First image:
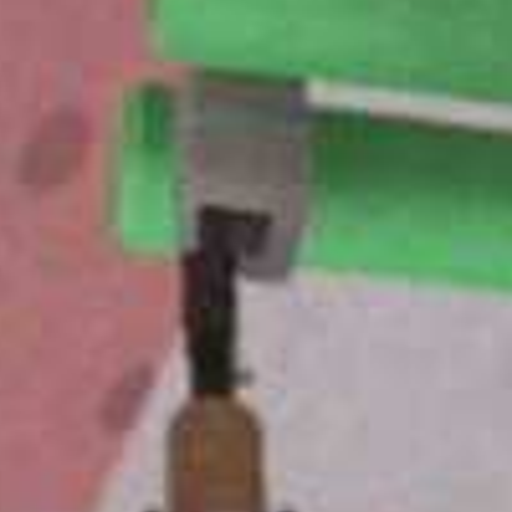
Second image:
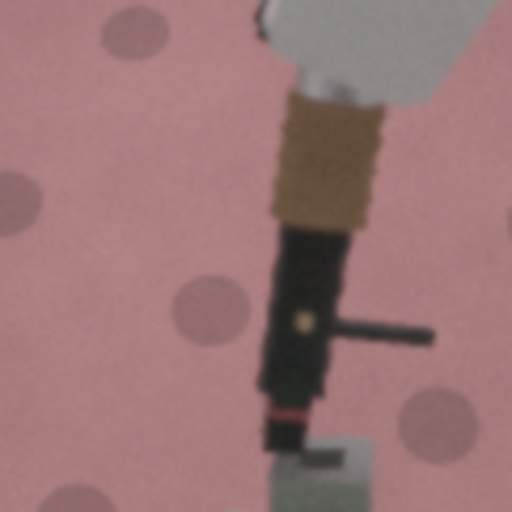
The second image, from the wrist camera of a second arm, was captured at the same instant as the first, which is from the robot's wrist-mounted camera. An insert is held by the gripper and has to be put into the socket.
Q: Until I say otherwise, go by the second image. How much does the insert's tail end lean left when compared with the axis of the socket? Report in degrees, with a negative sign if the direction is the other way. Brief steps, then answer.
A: Tip at [282, 444]
30 mm back along its center line: [333, 123]
If it were straight, that would be at [273, 117]
The difference has a component of 59.5 px right
At about 12.17 px/mm, that's 59.5 / 12.17 = 4.9 mm
Its tail end leans asin(4.9 / 30) = 9° that way, so its tip points left
Answer: -9
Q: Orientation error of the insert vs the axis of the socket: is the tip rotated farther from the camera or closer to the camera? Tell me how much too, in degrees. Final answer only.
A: Farther, 1 degree
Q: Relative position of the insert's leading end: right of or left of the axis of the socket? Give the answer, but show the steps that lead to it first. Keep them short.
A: Tip at [282, 444], socket at [322, 458]
Gap along the axis ≈ 0.4 mm
Pushed straight in, it lands at [282, 448]
Its miss has a component of 40.0 px left
Scale that way ≈ 11.12 px/mm
Offset = 40.0 / 11.12 = 3.6 mm
Answer: Left
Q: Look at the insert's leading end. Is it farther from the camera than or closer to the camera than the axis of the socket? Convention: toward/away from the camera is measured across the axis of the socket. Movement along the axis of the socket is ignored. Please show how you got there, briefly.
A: The second image: tip at [282, 444], socket at [322, 458]
The first image: tip at [208, 272], socket at [240, 231]
Let g be the gap along the axis, d the offset away from the second image's camera, and s the offset to the right in the second image
s ≈ -3.6 mm
In the second image it looks 1.3 mm out along the axis: 0.88 g + 0.47 d + 0.01 s = 1.3
In the first image it looks -2.3 mm across the axis (right is positive): -1.0 d + 0.07 s = -2.3
Solving: g = 0.4 mm, d = 2.0 mm
Answer: Farther
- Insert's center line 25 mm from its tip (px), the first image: [215, 485]
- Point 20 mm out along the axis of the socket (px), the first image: [239, 432]
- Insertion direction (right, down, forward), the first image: [0.02, -0.62, 0.78]
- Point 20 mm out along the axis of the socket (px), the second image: [319, 245]
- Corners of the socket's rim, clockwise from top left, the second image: [302, 447], [346, 448], [342, 469], [297, 468]
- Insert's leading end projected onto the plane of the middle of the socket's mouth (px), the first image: [208, 268]
